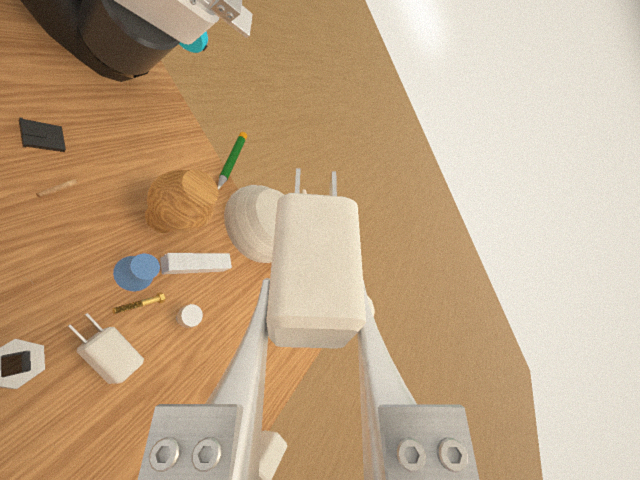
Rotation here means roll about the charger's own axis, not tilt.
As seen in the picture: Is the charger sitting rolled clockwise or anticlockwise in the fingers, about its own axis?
clockwise
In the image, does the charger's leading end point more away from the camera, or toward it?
away
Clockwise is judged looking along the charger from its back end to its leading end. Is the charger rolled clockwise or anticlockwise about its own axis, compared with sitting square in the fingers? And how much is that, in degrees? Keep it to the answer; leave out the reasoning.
7.0° clockwise
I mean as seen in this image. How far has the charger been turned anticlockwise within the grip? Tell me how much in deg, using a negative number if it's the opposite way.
-7.0
